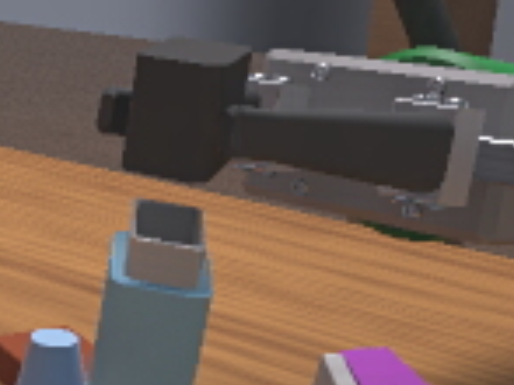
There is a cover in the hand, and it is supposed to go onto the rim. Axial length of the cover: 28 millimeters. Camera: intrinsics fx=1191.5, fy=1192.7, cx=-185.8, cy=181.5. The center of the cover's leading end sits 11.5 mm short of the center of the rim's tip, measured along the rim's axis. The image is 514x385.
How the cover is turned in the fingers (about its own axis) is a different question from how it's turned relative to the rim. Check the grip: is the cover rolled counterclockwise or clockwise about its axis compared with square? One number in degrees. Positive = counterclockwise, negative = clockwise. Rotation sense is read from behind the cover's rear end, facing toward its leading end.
22.1

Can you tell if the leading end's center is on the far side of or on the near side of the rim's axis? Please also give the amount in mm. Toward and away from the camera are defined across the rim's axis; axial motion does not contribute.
Unclear from this view: somewhere between 4.0 mm to the far side and 17.0 mm to the far side. I'd look again from closer, or from another side.

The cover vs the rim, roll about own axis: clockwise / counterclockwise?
Clockwise

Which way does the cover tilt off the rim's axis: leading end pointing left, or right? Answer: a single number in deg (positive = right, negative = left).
1.6

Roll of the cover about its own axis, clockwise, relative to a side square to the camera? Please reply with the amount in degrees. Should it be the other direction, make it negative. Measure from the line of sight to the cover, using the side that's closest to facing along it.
11.2

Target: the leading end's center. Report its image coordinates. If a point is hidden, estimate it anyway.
(179, 161)

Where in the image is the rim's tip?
(167, 222)

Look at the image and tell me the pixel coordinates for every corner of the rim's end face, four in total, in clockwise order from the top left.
(133, 196), (201, 208), (206, 251), (130, 238)

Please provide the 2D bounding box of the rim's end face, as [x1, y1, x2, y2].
[130, 196, 206, 251]

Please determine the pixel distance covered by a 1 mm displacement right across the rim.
4.4

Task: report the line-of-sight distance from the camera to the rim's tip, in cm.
29.5 cm

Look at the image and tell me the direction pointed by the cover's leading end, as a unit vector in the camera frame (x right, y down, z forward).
[-0.07, 0.96, 0.28]

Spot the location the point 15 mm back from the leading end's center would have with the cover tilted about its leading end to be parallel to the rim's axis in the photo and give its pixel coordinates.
(190, 102)

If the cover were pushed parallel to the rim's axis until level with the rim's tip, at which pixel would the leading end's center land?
(170, 206)
